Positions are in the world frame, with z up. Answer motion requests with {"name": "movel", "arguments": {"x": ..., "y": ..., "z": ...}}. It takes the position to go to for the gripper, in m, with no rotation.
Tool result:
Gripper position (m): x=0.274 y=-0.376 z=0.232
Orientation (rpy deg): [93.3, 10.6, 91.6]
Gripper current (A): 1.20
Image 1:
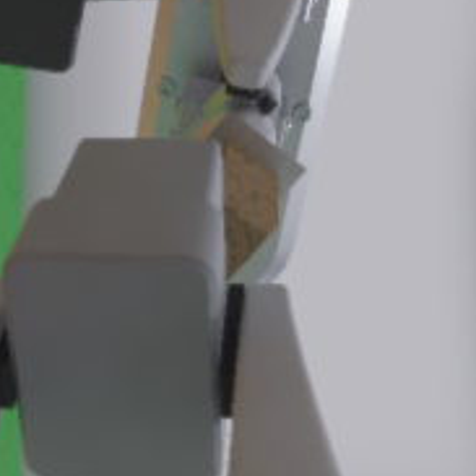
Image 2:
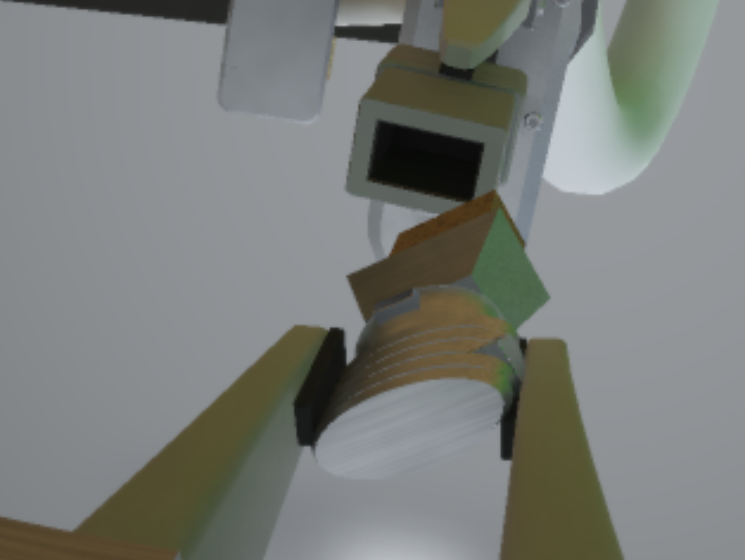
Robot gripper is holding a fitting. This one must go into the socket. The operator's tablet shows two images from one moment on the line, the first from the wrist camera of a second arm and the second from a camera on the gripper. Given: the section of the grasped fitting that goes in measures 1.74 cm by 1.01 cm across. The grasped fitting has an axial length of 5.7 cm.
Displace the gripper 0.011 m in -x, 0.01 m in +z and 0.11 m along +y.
{"name": "movel", "arguments": {"x": 0.263, "y": -0.266, "z": 0.242}}
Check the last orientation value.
[93.3, 10.6, 91.6]
